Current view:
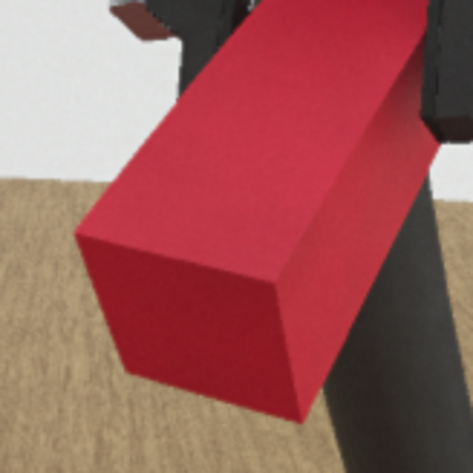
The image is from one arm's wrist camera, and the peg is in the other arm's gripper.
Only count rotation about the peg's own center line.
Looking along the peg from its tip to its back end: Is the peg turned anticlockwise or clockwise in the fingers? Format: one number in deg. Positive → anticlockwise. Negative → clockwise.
-13

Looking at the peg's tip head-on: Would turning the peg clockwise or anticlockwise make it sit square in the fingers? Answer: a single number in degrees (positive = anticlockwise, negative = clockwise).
+13

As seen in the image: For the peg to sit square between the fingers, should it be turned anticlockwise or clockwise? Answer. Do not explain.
anticlockwise

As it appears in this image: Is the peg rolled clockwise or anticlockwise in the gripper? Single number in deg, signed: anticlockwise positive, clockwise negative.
-13
